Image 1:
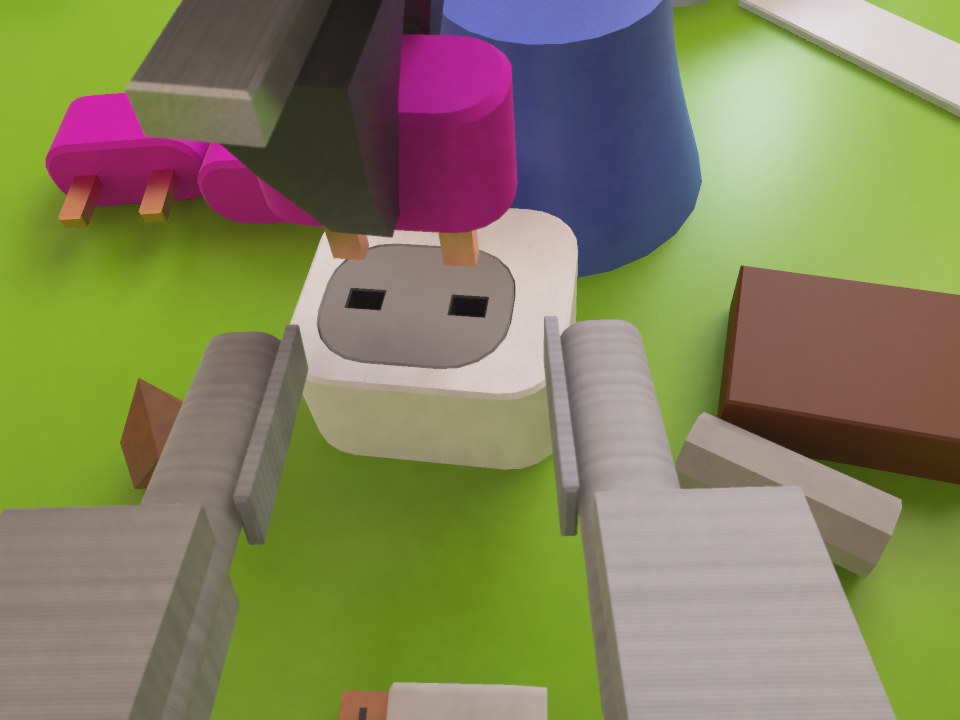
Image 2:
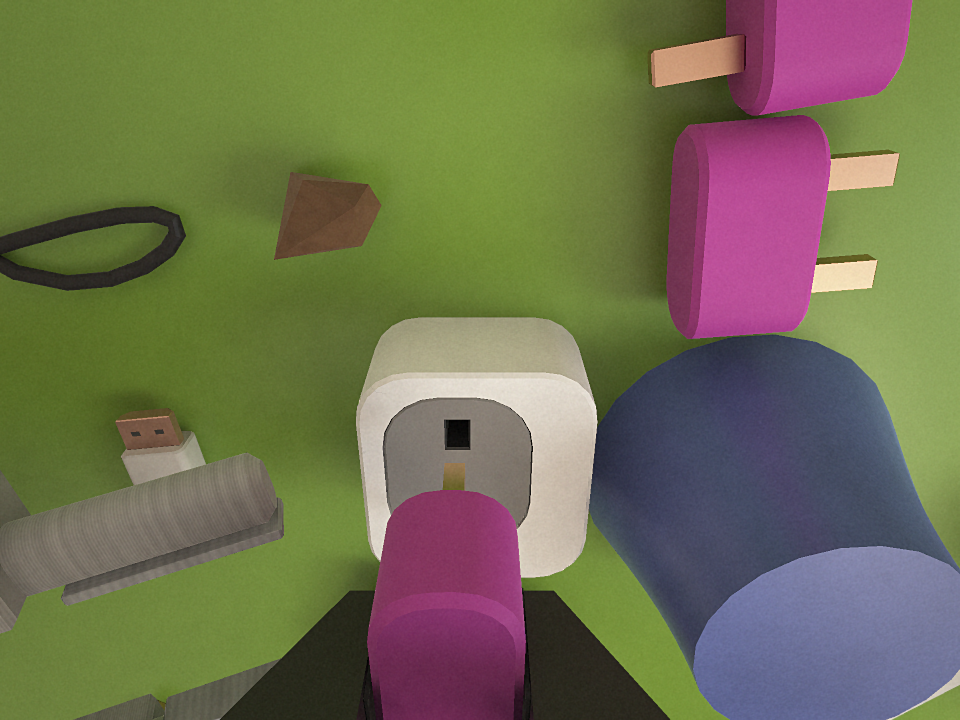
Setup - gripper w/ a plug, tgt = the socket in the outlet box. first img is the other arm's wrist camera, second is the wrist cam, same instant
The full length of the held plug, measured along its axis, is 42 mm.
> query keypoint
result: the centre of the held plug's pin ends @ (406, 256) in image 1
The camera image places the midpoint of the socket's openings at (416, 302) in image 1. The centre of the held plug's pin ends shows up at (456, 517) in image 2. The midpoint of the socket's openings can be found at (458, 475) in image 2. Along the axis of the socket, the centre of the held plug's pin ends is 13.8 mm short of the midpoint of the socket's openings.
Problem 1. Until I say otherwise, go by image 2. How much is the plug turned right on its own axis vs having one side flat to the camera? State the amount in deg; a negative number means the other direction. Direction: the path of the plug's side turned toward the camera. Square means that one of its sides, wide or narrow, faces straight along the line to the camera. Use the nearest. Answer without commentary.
-3

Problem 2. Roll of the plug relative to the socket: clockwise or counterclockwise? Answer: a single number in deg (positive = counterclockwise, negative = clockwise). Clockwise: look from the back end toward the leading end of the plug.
0

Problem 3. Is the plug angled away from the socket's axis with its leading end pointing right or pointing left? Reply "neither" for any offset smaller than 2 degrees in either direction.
neither

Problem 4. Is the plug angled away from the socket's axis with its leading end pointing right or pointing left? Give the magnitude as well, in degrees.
0 degrees

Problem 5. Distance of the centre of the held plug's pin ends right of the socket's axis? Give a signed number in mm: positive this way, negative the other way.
0
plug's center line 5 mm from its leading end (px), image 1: (402, 238)
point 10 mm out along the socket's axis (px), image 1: (409, 270)
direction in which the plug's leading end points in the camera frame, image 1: [0.08, 0.59, 0.80]
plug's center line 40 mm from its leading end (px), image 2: (448, 698)
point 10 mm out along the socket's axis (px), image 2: (456, 505)
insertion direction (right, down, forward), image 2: [0.00, -0.47, 0.88]
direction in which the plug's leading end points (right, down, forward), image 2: [0.00, -0.47, 0.88]
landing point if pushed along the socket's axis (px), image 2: (458, 475)
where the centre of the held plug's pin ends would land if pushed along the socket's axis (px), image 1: (416, 302)
